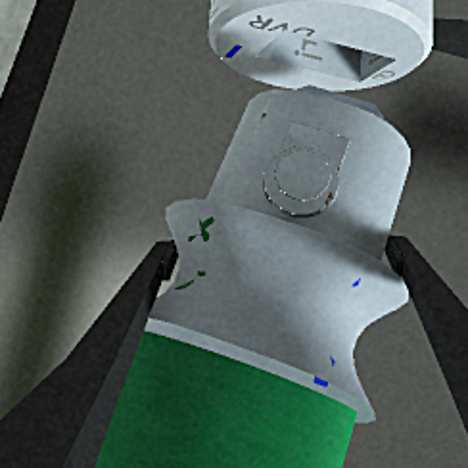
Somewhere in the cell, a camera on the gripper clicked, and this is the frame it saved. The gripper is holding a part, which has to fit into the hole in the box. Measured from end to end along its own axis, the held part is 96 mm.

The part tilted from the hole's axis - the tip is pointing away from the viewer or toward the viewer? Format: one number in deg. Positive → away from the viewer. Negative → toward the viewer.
12.5
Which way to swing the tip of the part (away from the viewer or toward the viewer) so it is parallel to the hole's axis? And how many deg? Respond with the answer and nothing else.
toward, 12.5°
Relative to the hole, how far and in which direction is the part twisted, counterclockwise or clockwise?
It's twisted 26.5° counterclockwise.
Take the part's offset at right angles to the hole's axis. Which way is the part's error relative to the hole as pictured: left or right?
Right
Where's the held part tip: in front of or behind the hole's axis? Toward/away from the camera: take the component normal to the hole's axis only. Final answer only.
behind
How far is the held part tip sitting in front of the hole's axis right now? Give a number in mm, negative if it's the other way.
-2
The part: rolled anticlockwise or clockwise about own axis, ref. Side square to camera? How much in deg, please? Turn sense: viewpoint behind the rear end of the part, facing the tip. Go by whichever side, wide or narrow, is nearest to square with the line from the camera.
anticlockwise, 5.9°
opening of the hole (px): (325, 58)
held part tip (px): (340, 103)
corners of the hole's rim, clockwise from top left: (254, 56), (284, 29), (397, 59), (360, 82)
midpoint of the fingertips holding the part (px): (281, 245)
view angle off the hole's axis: 65.6°
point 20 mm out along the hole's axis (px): (321, 133)
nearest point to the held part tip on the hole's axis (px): (323, 100)
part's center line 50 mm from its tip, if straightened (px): (332, 309)
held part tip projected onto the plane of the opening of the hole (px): (342, 61)
